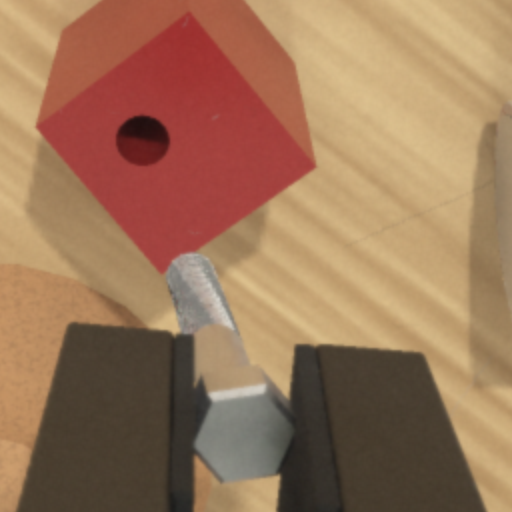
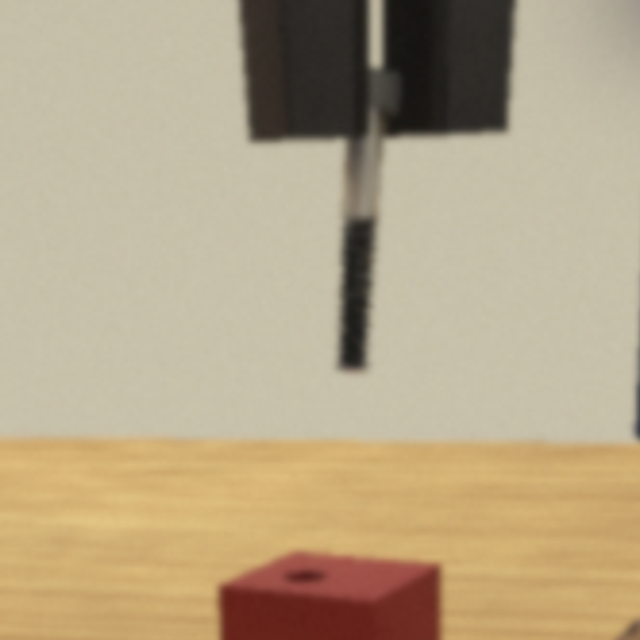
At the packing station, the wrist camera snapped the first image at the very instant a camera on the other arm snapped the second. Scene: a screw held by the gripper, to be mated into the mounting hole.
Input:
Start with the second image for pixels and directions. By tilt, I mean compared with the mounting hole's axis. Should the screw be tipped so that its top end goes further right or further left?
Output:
left
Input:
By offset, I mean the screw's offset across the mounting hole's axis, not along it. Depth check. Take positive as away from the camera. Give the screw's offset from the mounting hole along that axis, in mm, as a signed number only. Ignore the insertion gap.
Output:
-1
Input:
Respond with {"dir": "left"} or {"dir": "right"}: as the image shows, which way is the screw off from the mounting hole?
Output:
{"dir": "right"}
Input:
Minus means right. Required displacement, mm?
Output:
7 mm
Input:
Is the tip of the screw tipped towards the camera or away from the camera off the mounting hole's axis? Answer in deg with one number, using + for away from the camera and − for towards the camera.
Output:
-7
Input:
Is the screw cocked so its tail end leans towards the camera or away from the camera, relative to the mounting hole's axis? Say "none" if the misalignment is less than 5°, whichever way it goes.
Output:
Away
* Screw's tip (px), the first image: (190, 275)
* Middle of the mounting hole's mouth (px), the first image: (142, 140)
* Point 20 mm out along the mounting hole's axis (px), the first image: (137, 207)
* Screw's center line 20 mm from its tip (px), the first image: (217, 356)
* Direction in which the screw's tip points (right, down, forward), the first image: [0.01, -0.26, 0.97]
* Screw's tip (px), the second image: (351, 371)
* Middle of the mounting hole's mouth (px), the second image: (304, 576)
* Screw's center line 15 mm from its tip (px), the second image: (358, 248)
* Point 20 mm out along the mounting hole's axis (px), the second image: (301, 428)
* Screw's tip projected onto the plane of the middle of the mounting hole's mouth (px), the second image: (353, 577)
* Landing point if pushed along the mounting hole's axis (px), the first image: (190, 175)
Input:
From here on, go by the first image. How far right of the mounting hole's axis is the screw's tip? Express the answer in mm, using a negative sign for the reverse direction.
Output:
6
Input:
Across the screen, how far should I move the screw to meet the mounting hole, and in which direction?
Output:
6 mm to the left
